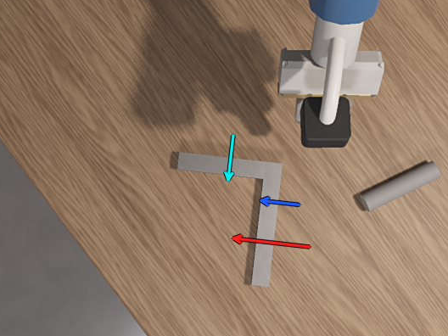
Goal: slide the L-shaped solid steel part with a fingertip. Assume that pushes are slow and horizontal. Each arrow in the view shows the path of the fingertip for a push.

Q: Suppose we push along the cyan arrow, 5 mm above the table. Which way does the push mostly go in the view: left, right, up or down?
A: down

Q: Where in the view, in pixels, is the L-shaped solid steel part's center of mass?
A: (247, 200)

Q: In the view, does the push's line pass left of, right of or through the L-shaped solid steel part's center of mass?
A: Left of it

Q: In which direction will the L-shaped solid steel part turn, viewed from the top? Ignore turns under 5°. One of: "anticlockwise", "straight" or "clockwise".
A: anticlockwise
